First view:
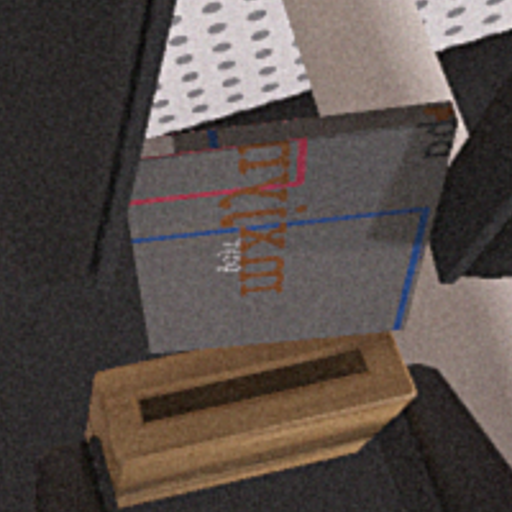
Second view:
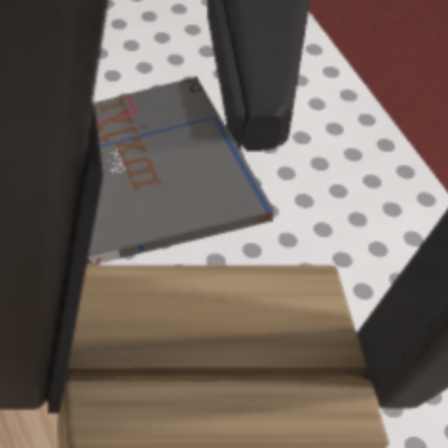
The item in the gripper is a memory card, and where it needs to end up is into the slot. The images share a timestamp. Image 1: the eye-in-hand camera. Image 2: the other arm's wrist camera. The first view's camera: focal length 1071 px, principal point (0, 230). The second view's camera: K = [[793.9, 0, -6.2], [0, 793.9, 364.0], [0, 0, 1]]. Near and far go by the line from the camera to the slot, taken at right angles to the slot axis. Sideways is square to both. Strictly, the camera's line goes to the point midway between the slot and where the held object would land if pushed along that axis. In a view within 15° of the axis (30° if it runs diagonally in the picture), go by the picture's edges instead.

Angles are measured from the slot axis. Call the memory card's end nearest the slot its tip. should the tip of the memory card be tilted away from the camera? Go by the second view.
yes
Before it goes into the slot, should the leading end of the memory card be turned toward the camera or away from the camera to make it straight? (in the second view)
away
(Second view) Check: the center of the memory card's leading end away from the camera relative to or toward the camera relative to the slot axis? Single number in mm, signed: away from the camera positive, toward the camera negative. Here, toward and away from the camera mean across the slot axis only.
2.1
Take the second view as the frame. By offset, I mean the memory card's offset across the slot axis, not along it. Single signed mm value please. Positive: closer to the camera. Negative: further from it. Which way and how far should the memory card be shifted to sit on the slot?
2.1
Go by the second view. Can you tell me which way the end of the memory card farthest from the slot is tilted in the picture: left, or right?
Left
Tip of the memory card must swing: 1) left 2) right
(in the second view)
1
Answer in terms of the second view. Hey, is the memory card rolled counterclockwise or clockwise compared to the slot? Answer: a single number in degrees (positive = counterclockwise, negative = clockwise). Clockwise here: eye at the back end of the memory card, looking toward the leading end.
-11
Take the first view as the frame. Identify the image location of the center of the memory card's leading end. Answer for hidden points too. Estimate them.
(273, 333)
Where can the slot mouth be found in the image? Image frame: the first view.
(254, 383)
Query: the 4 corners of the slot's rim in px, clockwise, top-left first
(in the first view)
(138, 398), (361, 346), (370, 369), (144, 421)
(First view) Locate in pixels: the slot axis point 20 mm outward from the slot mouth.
(296, 312)
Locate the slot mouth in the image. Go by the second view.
(187, 289)
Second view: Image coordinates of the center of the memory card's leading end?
(180, 239)
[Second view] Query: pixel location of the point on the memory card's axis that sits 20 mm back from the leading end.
(139, 147)
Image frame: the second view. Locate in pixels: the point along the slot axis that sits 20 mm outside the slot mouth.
(166, 167)
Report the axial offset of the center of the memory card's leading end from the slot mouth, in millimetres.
9.4
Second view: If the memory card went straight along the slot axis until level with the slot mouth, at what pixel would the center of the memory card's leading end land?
(190, 299)
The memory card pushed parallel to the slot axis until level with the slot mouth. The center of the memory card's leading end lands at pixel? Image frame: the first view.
(256, 364)
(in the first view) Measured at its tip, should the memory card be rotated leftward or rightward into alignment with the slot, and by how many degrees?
Leftward, 12°
